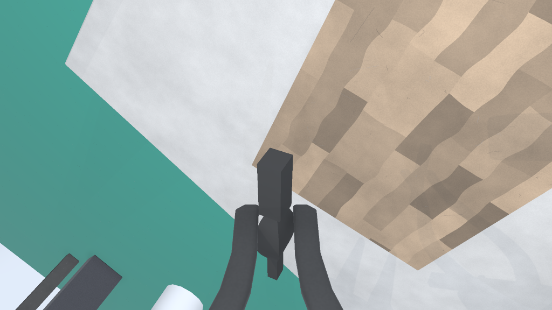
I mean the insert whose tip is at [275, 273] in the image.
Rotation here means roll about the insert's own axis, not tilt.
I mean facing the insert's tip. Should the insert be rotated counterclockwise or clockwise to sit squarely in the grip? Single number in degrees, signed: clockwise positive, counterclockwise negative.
26
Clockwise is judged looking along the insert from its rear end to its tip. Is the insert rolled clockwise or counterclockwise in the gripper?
Clockwise
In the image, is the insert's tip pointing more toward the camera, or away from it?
Away
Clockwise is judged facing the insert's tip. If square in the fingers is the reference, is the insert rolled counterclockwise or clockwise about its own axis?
Counterclockwise
